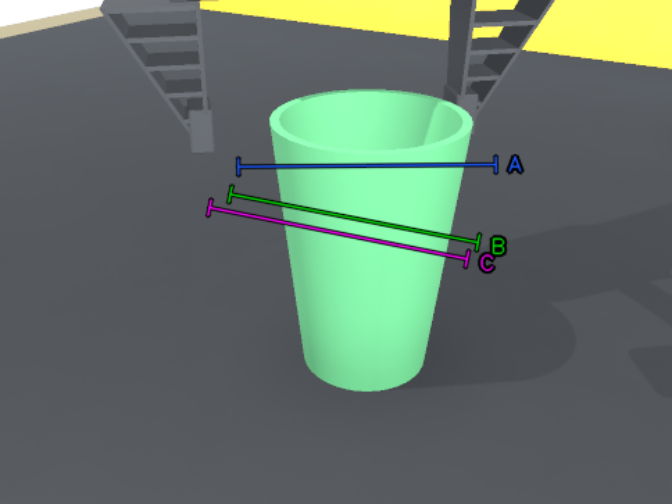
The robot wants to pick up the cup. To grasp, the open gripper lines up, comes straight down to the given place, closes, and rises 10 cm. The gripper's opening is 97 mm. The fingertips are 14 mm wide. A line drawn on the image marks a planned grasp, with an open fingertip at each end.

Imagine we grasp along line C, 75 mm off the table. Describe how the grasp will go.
It slips out as the fingers close.
